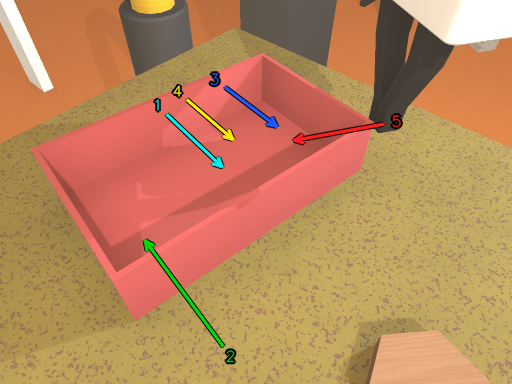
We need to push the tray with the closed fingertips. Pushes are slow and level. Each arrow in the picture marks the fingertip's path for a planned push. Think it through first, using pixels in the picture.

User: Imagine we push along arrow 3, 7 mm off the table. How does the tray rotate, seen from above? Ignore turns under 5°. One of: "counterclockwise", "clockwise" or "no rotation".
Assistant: Center of mass: [212, 168]
Path: [225, 87] to [276, 125]
Looking along the push, its line passes 83 mm left of the center of mass.
Pushing on the left turns it clockwise.
Answer: clockwise
